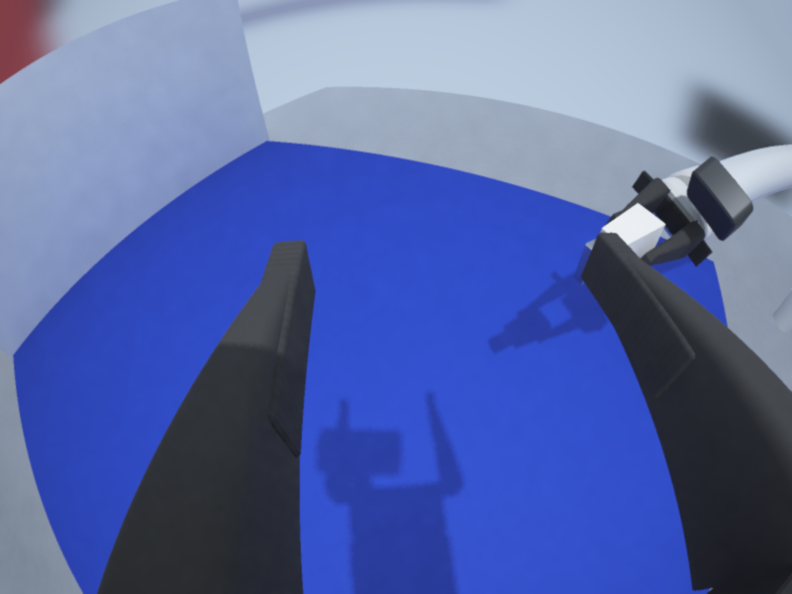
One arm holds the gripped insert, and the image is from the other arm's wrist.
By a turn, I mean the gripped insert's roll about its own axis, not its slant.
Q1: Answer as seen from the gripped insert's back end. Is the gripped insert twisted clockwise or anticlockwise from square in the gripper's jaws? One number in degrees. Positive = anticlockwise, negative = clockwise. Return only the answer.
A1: -15.1
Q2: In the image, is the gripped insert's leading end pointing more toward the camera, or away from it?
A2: toward
